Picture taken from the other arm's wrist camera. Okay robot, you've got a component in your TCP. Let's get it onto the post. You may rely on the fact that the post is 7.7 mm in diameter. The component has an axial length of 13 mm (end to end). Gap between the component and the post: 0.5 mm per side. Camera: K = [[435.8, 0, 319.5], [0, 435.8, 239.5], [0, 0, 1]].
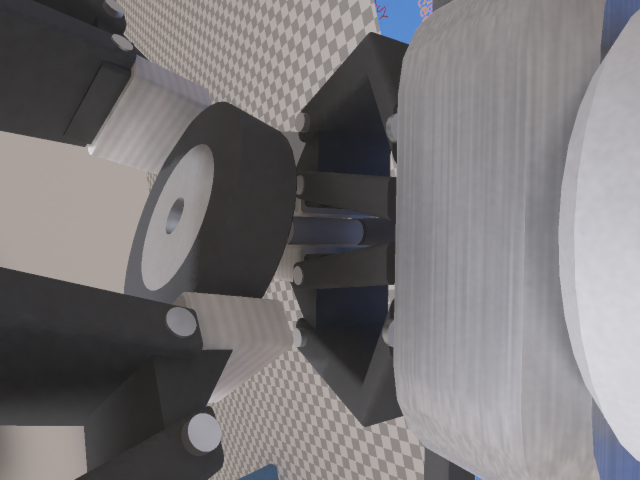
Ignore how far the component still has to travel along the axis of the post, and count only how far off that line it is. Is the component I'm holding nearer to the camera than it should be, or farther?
It's nearer than it should be.
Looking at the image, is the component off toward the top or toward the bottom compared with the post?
It's off toward the bottom of the image.
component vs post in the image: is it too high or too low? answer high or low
low
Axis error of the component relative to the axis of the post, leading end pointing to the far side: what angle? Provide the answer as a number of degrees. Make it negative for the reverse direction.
+2
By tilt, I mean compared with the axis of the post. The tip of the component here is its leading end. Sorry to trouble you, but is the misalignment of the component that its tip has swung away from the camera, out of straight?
Yes
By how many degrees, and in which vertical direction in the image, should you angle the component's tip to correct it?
17° up
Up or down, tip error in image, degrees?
Down 17°
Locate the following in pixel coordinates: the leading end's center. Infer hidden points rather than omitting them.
[228, 234]
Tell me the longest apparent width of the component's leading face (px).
233 px
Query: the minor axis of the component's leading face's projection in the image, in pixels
100 px
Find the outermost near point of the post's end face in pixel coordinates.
[293, 230]
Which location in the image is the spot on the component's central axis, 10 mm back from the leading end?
[188, 220]
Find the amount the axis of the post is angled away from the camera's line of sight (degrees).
59°
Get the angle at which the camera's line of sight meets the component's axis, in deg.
66°
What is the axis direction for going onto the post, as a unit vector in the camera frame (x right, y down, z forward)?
[0.81, 0.01, 0.58]
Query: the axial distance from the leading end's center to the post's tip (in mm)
19.1 mm
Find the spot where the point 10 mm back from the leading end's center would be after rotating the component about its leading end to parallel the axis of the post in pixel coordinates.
[186, 233]
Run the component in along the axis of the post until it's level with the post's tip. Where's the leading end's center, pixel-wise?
[296, 235]
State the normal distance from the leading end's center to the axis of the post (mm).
5.5 mm
